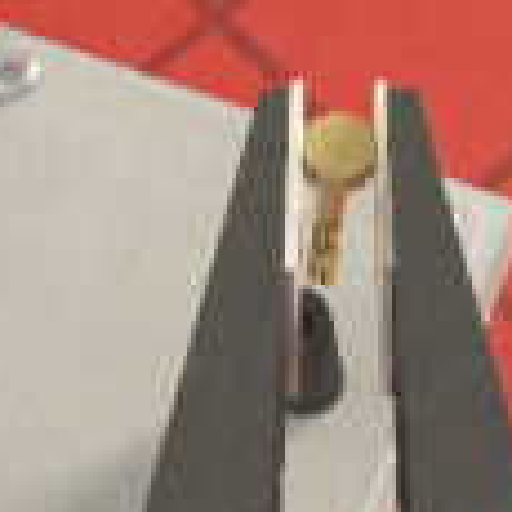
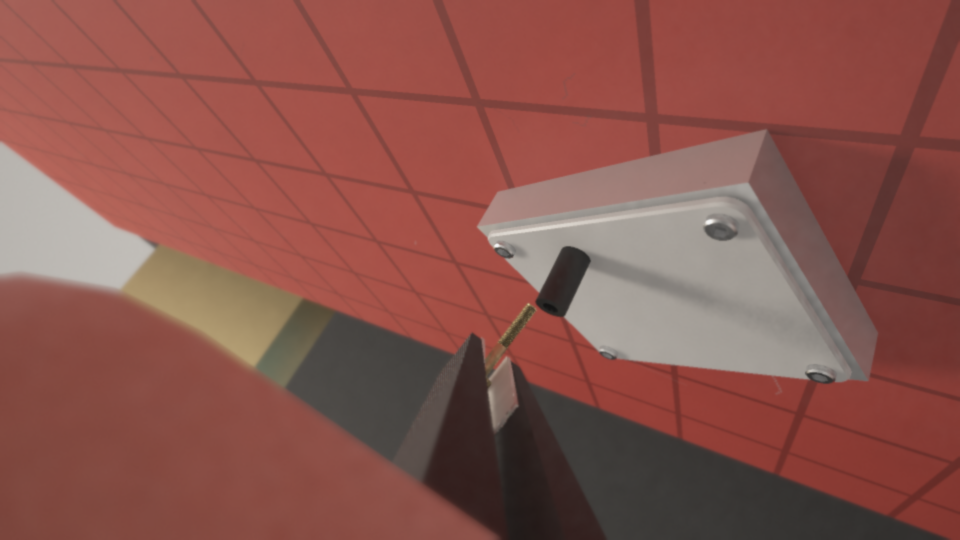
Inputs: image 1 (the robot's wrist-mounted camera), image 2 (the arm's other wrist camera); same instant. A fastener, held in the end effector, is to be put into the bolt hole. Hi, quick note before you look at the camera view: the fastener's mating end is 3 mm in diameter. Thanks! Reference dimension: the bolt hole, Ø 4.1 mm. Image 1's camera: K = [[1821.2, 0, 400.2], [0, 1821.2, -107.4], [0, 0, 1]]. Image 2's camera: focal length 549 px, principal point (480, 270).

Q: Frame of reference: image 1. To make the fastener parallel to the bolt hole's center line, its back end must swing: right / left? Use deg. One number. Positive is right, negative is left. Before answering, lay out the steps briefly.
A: Tip at (321, 274)
20 mm back along its center line: (335, 170)
If it were straight, that would be at (302, 188)
The difference has a component of 36.8 px right
At about 10.68 px/mm, that's 36.8 / 10.68 = 3.4 mm
Its back end leans asin(3.4 / 20) = 10° that way, so its tip points left
Answer: -10
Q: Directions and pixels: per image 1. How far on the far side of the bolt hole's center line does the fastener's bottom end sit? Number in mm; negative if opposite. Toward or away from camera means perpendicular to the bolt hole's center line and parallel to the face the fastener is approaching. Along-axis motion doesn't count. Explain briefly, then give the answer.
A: Image 1: tip at (321, 274), bolt hole at (292, 323)
Image 2: tip at (531, 307), bolt hole at (550, 307)
Let g be the gap along the axis, d the offset away from image 1's camera, and s the offset to the right in image 1
s ≈ 4.0 mm
In image 1 it looks 3.9 mm out along the axis: 0.39 g + 0.92 d - 0.03 s = 3.9
In image 2 it looks 1.9 mm out along the axis: 0.92 g + 0.39 d - 0.02 s = 1.9
Solving: g = 0.4 mm, d = 4.2 mm
Answer: 4.2
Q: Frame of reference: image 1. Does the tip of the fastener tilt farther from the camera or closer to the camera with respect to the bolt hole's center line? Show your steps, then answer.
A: Tip at (321, 274)
20 mm back along its center line: (335, 170)
If it were straight, that would be at (302, 188)
The difference has a component of 10.0 px farther from the camera
At about 9.6 px/mm, that's 10.0 / 9.6 = 1.0 mm
Its back end leans asin(1.0 / 20) = 3° that way, so its tip points closer to the camera
Answer: closer
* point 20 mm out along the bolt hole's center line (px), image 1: (270, 241)
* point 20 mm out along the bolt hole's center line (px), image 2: (515, 379)
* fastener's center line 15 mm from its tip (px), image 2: (496, 353)
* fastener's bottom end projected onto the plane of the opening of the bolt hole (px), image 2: (532, 306)
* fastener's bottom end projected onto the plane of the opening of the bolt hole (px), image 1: (321, 276)
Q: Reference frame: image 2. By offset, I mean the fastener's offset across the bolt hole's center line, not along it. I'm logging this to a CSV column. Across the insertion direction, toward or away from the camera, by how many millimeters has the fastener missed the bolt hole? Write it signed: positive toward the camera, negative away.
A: -4.0
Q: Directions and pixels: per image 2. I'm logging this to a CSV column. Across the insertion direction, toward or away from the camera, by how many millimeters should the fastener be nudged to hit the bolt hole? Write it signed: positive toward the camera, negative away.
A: 4.0
